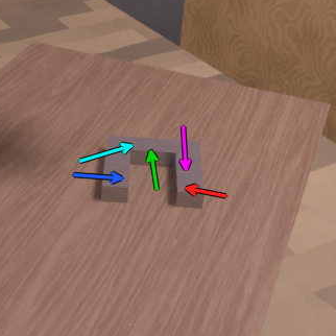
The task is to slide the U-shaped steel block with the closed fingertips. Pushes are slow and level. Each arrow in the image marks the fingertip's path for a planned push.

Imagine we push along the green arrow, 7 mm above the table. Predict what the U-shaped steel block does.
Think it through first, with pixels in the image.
The push goes from (156, 188) to (151, 151).
In the image, it goes mostly up.
The center of mass is at (152, 166).
The push's line passes through the center of mass.
Pushing up, through the center of mass, slides it with almost no turn.
Answer: It slides along with almost no turn.
